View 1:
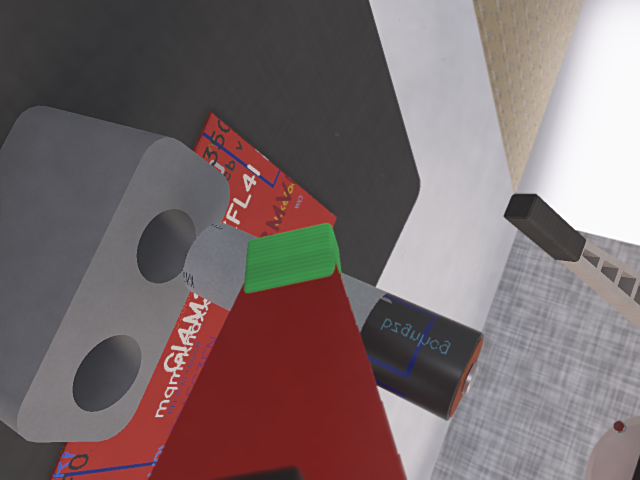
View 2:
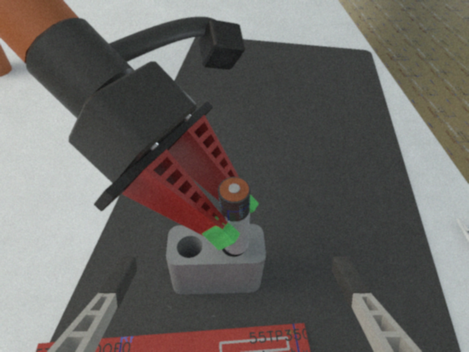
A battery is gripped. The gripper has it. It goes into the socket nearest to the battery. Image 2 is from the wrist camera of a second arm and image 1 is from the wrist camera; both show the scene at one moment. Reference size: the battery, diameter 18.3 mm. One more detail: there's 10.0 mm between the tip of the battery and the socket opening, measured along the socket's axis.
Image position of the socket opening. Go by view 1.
[167, 246]
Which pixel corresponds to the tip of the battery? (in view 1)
[209, 257]
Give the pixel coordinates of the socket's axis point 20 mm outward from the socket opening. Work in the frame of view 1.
[230, 270]
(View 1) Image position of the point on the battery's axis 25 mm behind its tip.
[294, 297]
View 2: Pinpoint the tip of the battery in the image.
[236, 242]
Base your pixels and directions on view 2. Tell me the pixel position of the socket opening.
[233, 245]
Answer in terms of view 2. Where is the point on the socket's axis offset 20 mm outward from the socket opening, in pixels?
[234, 230]
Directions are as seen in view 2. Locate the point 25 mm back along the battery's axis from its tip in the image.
[235, 225]
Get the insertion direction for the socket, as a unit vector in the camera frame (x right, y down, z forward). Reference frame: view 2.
[-0.03, 0.68, 0.73]
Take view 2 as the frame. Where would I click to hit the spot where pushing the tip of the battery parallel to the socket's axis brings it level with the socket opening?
[235, 250]
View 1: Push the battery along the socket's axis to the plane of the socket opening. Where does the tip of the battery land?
[179, 246]
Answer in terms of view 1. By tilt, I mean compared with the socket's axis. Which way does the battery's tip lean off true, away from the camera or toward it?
Toward
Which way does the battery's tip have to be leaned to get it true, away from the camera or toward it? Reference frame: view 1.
Away
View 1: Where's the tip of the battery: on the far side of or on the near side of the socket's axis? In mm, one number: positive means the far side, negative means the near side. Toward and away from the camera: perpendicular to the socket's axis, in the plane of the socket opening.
+4
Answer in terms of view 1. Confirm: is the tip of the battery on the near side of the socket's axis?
No
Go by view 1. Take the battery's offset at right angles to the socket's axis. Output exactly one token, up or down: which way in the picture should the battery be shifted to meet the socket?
down
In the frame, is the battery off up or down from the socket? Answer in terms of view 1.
up
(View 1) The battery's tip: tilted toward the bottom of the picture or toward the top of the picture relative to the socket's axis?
Up
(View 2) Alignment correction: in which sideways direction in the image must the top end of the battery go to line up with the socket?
Right
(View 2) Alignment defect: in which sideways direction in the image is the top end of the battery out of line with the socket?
Left
